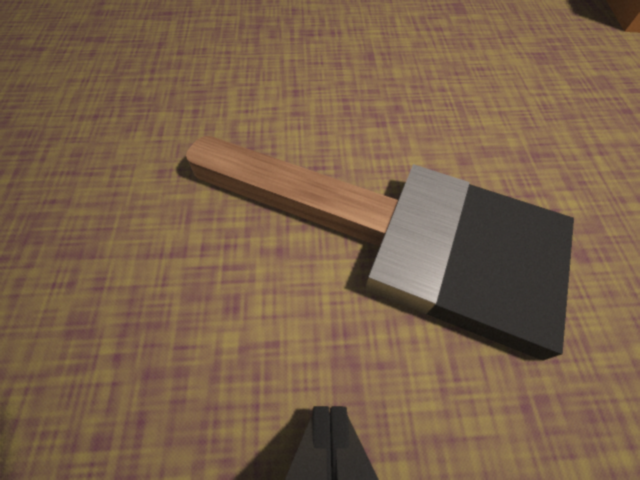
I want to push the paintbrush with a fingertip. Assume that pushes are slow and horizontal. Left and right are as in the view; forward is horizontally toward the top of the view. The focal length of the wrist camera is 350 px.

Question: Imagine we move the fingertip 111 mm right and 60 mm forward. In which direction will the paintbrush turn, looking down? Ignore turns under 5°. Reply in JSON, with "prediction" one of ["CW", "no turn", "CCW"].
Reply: {"prediction": "CCW"}
